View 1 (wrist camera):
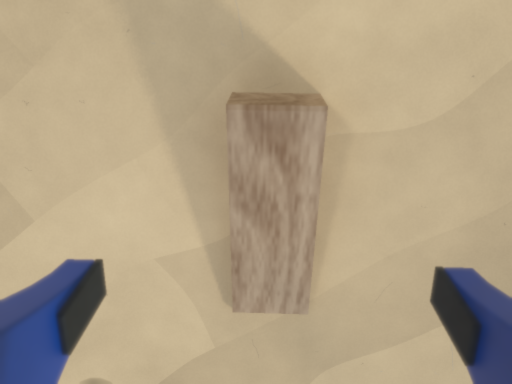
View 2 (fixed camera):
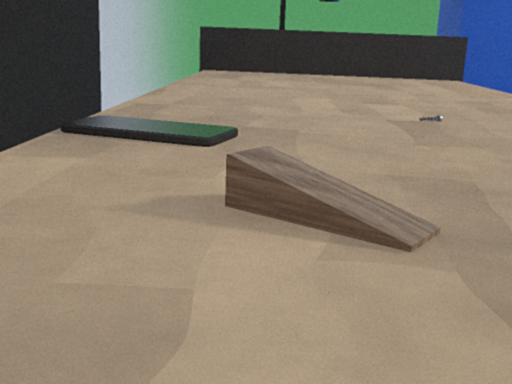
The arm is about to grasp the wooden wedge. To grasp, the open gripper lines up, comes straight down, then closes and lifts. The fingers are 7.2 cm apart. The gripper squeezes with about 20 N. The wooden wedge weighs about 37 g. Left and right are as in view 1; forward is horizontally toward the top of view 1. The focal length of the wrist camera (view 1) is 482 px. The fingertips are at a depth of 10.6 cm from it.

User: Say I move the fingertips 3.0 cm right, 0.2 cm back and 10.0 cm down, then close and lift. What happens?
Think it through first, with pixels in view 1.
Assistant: Open fingertips: [253, 159] and [428, 162]
Their height above the table: 1.0 cm
Way in: a finger hits the wooden wedge at [251, 159].
Answer: A finger hits the wooden wedge on the way in.
